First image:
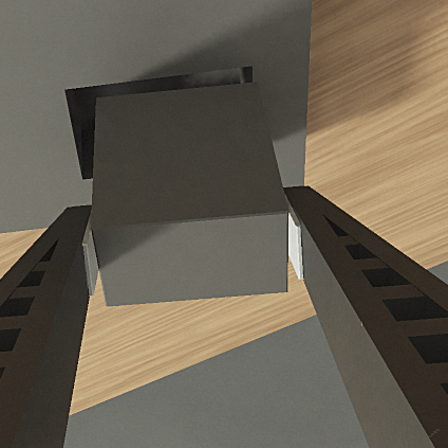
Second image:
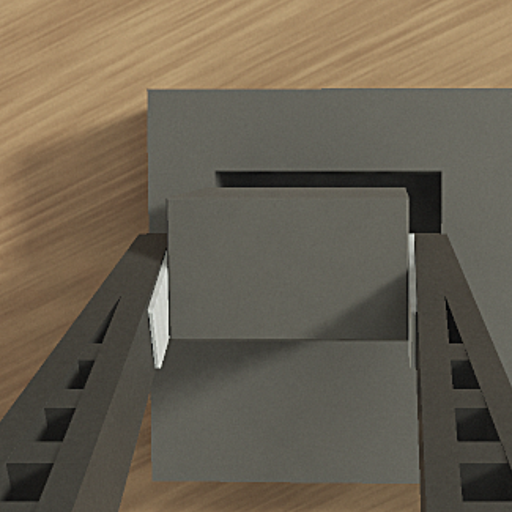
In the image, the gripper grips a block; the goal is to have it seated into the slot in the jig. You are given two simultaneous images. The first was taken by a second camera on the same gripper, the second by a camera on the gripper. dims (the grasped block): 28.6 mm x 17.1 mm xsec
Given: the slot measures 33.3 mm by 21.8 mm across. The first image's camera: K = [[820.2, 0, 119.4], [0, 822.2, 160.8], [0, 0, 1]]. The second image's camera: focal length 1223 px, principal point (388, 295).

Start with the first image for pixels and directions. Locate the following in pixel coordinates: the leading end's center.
(179, 127)
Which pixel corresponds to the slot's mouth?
(163, 125)
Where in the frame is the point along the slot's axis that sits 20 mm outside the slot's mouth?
(173, 200)
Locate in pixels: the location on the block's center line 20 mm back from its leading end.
(186, 199)
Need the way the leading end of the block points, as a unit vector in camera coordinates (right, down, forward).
[0.00, -0.62, 0.78]
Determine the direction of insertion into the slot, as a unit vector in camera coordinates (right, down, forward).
[-0.05, -0.66, 0.75]
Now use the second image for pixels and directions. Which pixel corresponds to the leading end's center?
(307, 245)
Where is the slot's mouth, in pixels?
(328, 245)
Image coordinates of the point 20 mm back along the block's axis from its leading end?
(296, 258)
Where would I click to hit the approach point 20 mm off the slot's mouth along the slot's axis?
(313, 250)
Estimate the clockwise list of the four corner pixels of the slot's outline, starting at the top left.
(215, 171), (441, 171), (441, 319), (216, 318)
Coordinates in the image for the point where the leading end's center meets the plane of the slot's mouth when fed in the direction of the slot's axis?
(308, 245)
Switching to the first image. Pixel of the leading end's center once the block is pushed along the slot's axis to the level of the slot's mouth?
(179, 123)
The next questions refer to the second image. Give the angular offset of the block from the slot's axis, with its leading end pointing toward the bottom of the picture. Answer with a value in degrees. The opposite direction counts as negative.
-3
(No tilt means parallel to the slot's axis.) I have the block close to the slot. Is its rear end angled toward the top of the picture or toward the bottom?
Bottom
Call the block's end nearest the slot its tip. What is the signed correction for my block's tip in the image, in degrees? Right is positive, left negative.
3°
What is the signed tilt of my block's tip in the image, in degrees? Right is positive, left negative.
-3°
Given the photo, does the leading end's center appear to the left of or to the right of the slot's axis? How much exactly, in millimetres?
3.0 mm left
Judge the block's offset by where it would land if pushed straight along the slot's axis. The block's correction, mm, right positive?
3.0 mm
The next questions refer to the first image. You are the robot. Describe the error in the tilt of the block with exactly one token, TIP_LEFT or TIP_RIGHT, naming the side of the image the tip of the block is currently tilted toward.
TIP_RIGHT
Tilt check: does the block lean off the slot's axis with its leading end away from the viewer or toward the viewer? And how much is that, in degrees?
3 deg away
